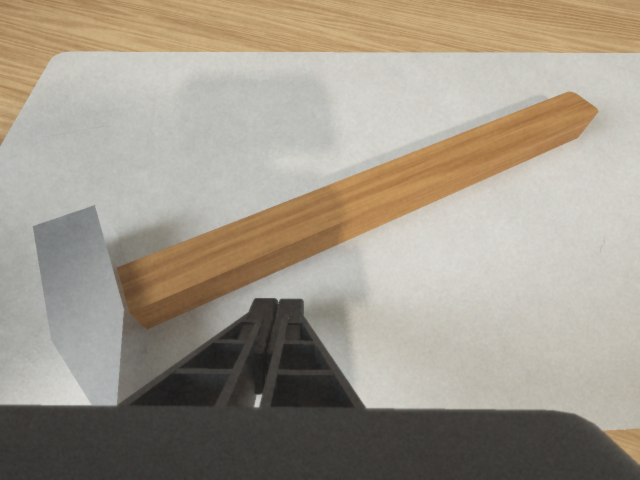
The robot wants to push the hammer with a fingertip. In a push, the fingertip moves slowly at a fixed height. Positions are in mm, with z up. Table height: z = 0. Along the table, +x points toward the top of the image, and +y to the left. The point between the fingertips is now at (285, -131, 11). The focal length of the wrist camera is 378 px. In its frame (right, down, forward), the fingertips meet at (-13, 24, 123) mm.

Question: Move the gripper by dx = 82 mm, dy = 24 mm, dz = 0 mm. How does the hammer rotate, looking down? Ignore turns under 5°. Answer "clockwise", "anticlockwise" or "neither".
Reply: anticlockwise
